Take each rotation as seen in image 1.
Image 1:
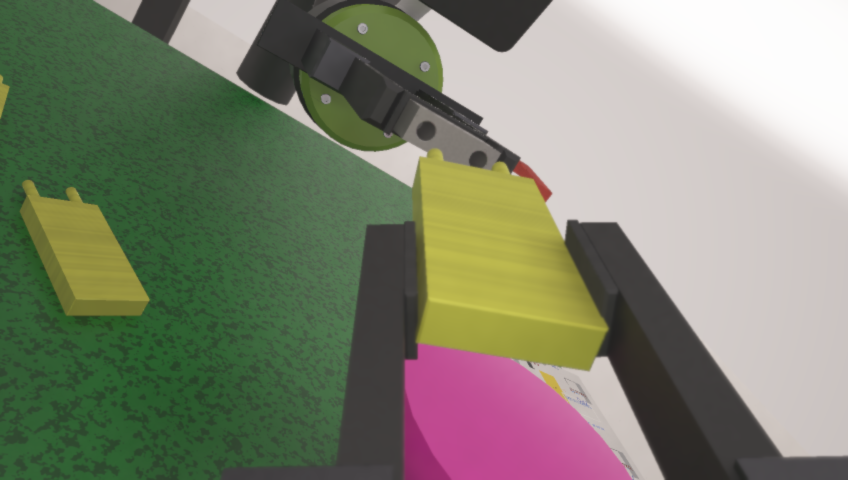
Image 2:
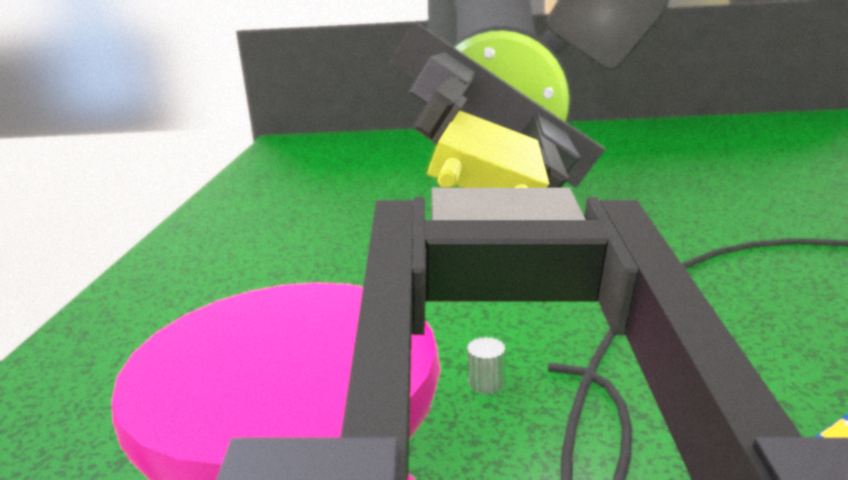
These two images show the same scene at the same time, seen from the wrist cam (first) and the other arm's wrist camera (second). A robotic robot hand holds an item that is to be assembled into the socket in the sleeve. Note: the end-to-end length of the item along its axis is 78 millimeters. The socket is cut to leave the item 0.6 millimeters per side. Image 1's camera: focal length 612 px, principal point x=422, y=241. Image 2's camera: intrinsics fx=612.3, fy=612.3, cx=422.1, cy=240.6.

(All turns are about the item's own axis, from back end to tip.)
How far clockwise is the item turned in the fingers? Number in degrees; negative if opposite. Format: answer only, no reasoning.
12.5
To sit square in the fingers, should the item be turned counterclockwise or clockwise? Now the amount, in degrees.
12.5° counterclockwise
